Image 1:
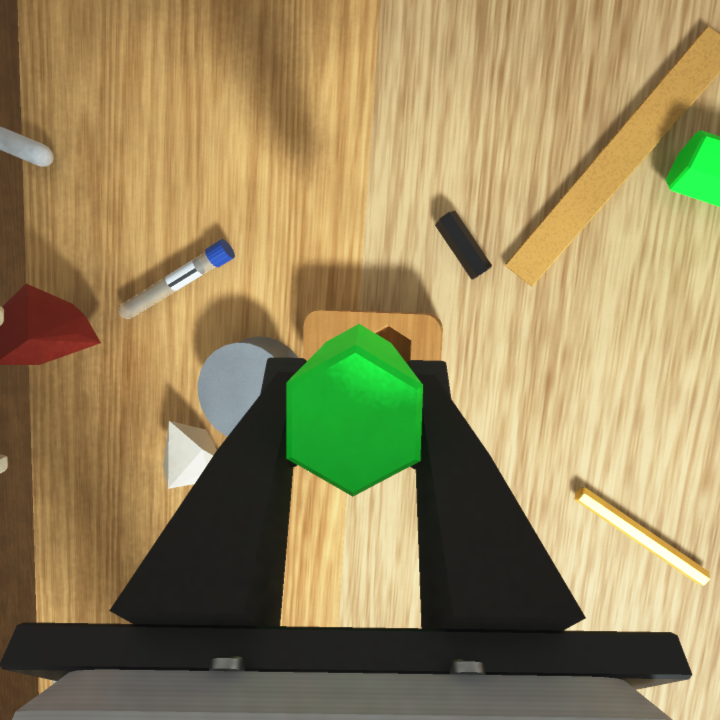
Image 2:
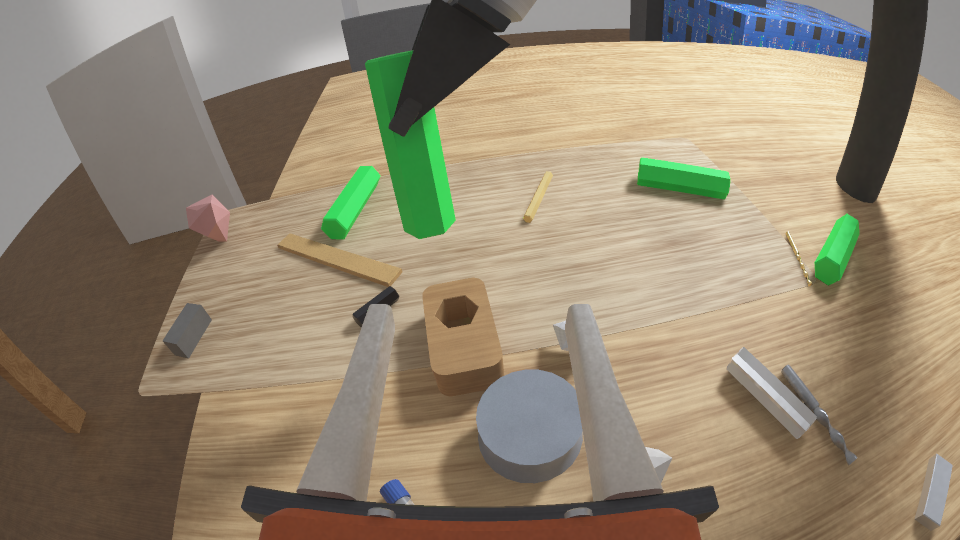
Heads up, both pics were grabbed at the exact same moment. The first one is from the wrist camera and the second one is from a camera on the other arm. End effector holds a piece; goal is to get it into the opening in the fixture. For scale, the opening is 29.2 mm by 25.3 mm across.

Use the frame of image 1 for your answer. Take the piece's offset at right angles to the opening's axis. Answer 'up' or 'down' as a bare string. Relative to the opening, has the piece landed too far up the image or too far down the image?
up

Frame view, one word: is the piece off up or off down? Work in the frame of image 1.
up

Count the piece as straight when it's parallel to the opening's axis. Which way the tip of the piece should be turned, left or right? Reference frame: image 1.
It should be turned to the right.

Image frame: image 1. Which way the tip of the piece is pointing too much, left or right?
It points too much to the left.
